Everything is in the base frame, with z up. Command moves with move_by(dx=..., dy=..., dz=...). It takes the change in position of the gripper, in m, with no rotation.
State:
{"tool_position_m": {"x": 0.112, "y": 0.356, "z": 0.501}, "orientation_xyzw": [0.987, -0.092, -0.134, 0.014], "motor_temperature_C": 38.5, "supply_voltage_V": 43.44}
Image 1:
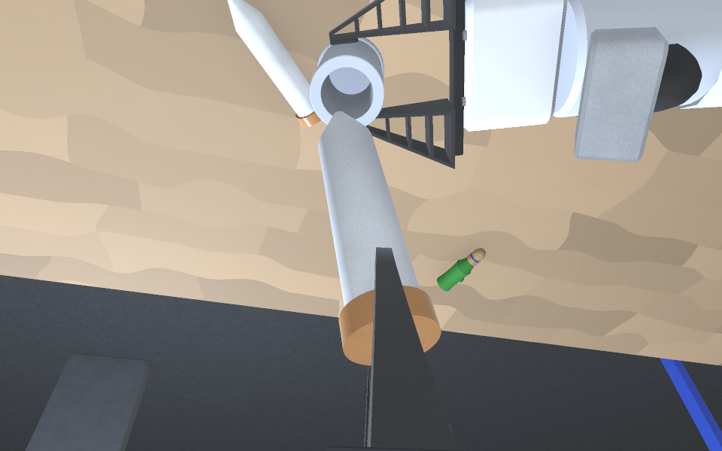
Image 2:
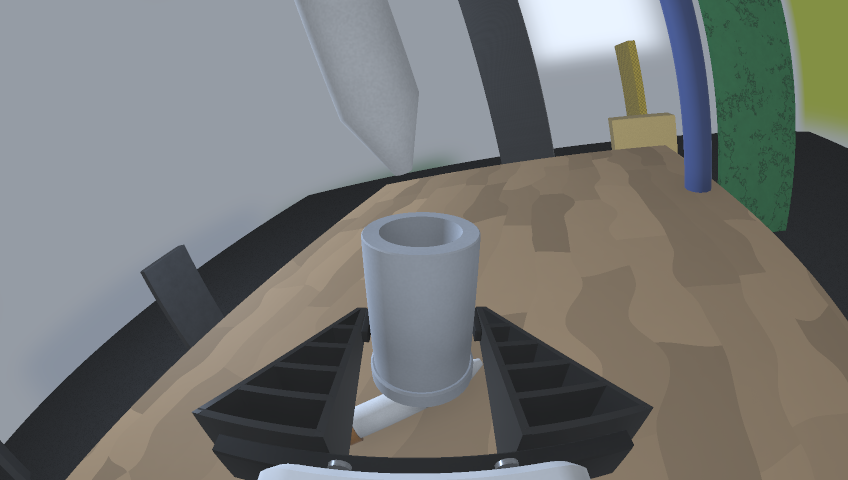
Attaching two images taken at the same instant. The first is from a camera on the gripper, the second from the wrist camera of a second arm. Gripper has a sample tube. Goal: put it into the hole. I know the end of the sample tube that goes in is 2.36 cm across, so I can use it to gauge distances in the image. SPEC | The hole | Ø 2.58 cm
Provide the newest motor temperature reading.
38.5 C
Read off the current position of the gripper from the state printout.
{"x": 0.112, "y": 0.356, "z": 0.501}
